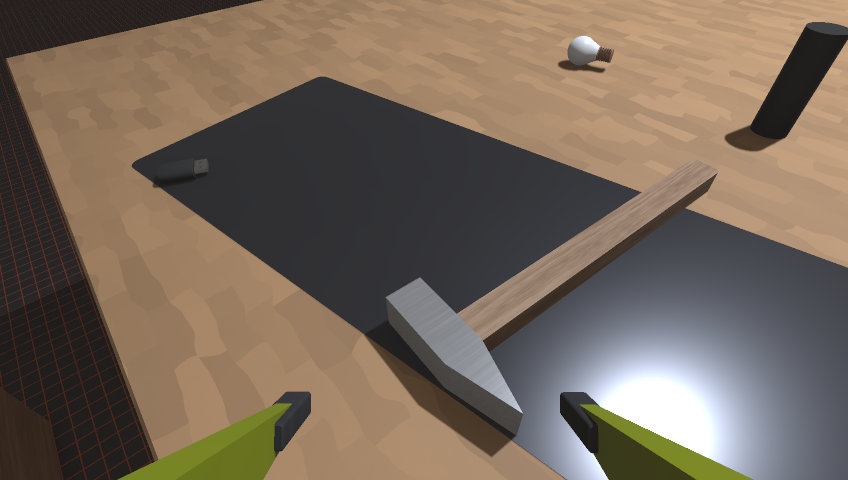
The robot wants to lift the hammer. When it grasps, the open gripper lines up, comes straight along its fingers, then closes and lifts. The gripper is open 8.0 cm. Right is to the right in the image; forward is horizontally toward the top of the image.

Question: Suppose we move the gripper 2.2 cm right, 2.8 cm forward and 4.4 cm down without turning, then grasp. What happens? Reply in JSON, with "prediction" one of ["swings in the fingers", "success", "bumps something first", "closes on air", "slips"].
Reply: {"prediction": "success"}
